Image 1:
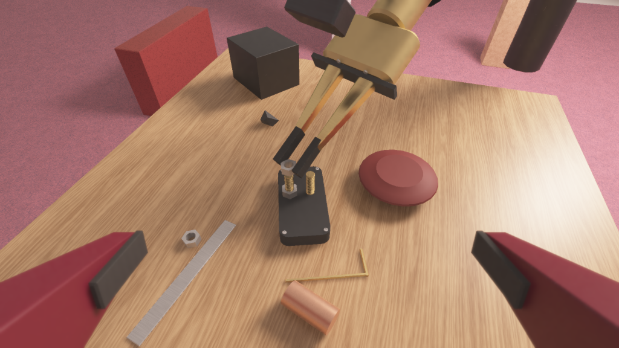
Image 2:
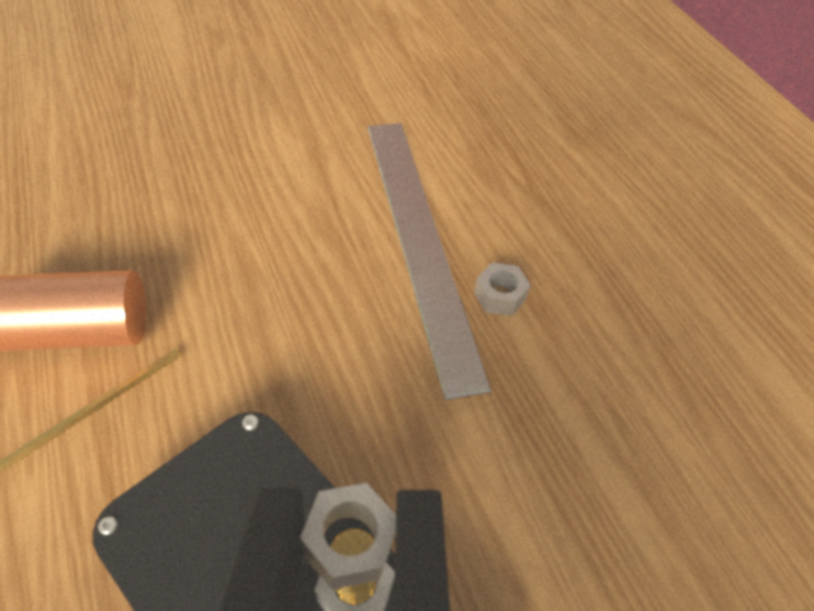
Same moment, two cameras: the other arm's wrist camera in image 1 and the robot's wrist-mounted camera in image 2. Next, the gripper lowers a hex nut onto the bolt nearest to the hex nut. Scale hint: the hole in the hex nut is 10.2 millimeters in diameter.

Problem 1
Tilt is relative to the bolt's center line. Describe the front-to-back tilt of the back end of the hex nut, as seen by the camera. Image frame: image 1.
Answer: Leaning away from the camera

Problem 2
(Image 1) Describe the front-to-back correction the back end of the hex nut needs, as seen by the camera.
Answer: Leaning toward the camera

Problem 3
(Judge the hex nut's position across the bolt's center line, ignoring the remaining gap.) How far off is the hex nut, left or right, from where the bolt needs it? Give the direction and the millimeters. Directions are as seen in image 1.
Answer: 1.0 mm right

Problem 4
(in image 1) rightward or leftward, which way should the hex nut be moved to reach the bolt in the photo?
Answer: leftward

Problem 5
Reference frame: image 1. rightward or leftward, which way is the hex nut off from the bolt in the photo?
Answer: rightward

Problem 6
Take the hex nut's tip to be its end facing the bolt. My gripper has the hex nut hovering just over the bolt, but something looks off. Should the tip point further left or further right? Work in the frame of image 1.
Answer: Further left.

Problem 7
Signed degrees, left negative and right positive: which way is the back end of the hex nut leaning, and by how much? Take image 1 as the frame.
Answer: -3°
